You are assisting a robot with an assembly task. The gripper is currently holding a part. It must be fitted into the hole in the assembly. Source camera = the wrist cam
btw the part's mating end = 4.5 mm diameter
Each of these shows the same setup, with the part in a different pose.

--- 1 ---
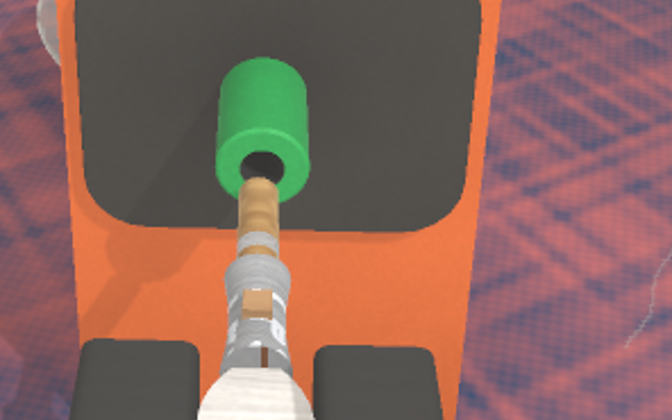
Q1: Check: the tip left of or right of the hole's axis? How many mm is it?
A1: 0 mm
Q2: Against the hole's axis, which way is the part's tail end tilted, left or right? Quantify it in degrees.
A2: 0°
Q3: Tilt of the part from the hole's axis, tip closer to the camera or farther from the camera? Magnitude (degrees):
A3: 0°
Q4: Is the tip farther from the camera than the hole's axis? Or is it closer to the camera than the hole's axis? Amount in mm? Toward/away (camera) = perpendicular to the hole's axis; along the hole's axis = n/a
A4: Farther, 1 mm
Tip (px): [258, 192]

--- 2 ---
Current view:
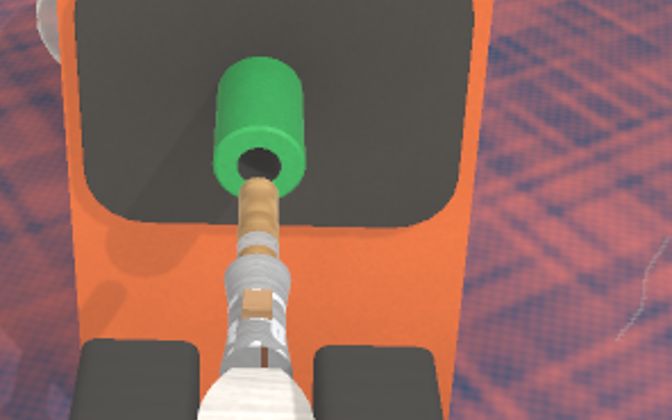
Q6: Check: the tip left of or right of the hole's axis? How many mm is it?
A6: 0 mm
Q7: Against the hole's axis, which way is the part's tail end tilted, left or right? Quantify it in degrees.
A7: 0°
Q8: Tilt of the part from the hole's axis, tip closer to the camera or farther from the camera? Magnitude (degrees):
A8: 0°
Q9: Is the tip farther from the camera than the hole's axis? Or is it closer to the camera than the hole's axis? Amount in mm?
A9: 0 mm
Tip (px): [258, 192]

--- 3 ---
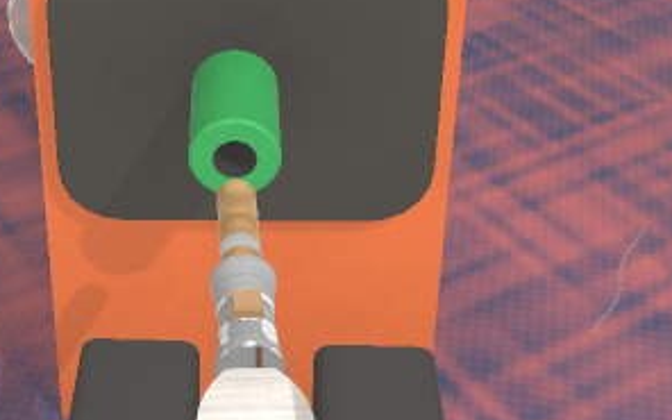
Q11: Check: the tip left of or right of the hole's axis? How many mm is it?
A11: 0 mm
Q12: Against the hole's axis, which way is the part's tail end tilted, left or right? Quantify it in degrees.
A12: Right, 3°
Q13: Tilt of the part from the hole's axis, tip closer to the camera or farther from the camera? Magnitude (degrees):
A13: 0°
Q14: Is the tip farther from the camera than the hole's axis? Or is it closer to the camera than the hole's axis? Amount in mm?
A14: Farther, 2 mm
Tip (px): [235, 195]

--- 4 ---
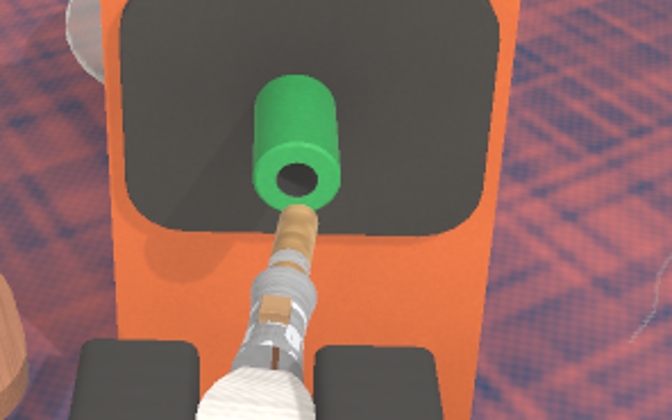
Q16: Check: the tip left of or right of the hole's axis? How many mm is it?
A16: 0 mm
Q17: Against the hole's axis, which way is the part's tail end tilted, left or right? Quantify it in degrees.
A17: Left, 7°
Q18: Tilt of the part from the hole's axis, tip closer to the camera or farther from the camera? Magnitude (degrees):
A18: Farther, 7°
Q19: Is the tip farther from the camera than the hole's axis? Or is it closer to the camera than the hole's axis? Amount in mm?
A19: Closer, 3 mm
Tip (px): [299, 220]

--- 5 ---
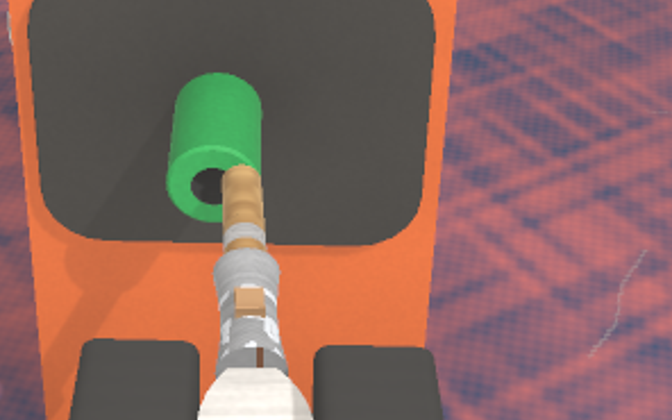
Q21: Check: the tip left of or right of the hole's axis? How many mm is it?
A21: Right, 3 mm
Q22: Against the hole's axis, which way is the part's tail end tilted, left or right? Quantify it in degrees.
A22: Right, 3°
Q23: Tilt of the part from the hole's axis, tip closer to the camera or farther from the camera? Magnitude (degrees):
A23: Closer, 3°
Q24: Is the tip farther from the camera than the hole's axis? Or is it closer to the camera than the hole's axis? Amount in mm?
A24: Closer, 2 mm
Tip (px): [241, 179]

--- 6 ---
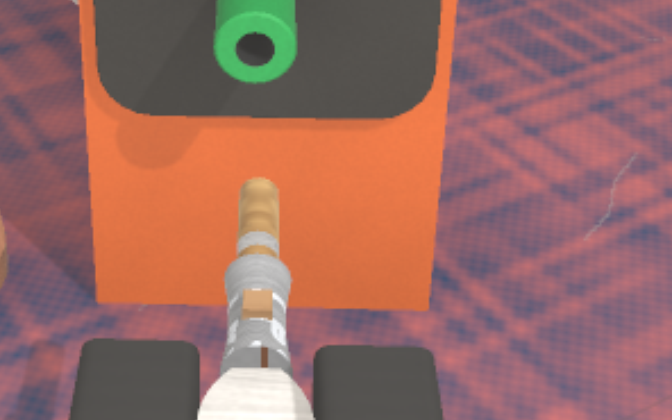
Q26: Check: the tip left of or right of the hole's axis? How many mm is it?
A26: Right, 1 mm
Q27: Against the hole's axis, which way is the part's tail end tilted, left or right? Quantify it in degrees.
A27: 0°
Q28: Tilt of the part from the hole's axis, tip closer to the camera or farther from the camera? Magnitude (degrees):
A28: 0°
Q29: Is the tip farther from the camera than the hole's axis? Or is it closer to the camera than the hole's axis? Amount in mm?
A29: Farther, 3 mm
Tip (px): [258, 192]
